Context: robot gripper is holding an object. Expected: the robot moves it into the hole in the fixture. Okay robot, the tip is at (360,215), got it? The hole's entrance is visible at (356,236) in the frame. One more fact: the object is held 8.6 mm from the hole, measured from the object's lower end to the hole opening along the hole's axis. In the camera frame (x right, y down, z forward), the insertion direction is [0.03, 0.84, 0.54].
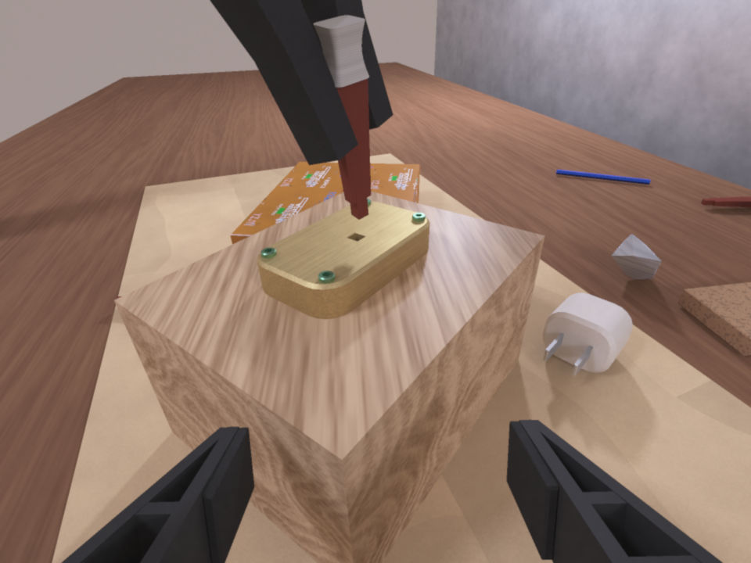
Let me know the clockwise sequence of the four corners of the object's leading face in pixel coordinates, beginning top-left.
(351,215), (361,210), (368,215), (358,220)
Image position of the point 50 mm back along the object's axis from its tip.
(341,46)
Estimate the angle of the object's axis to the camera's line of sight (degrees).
56°
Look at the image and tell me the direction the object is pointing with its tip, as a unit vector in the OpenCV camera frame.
[0.06, 0.72, 0.69]
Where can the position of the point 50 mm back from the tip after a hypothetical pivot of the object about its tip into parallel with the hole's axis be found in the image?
(351,39)
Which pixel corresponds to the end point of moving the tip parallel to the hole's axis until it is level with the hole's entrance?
(361,238)
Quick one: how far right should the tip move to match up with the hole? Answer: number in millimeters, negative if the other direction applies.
-1.5
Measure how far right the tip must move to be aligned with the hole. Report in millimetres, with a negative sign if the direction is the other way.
-1.5
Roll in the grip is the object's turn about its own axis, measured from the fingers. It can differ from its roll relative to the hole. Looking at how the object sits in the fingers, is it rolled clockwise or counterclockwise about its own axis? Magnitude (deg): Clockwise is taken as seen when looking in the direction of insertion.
Unclear from this view: somewhere between 43° clockwise and 5° clockwise. A closer look or another angle would help.
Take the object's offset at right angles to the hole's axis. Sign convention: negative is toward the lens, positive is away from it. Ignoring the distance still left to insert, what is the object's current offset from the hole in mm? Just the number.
-1.6
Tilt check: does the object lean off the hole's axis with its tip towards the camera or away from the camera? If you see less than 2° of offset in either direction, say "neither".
Away
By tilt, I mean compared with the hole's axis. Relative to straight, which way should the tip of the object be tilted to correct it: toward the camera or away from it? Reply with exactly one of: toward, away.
toward
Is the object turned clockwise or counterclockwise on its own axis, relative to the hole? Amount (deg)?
Can't tell exactly from this view: probably between 30° clockwise and 8° counterclockwise. A closer look or another angle would help.
